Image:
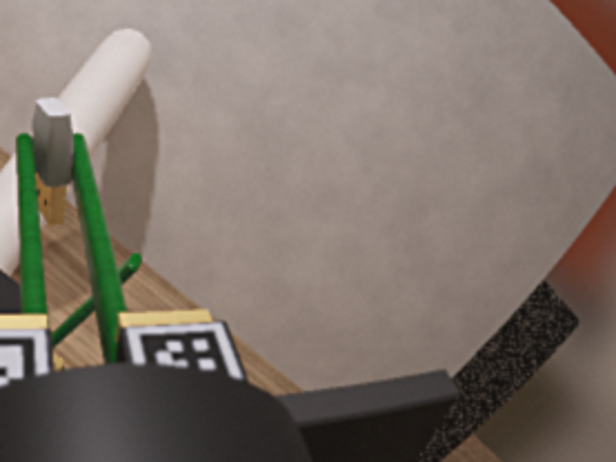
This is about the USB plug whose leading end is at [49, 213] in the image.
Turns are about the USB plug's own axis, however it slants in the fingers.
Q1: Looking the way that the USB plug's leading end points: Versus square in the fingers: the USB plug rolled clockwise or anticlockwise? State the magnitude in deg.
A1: 16 degrees anticlockwise

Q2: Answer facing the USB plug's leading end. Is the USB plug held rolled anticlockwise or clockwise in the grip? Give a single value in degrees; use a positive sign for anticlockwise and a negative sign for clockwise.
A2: -16

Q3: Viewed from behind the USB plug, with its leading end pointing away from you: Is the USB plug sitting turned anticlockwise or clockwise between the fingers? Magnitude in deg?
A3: 16 degrees anticlockwise

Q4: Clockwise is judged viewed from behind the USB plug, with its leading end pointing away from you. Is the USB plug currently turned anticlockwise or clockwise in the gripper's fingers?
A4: Anticlockwise
